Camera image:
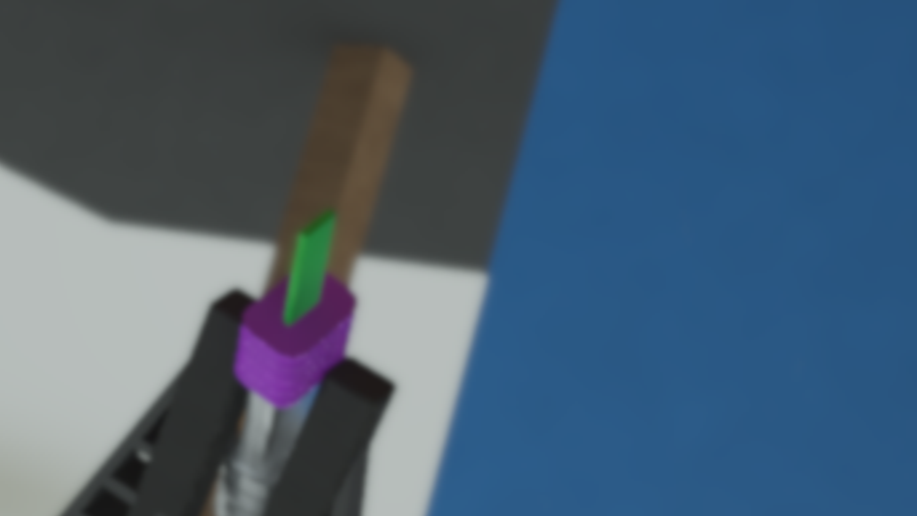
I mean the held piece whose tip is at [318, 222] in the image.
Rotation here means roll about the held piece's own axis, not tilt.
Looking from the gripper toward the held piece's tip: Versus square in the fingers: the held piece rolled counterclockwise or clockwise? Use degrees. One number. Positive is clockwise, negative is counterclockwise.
-7
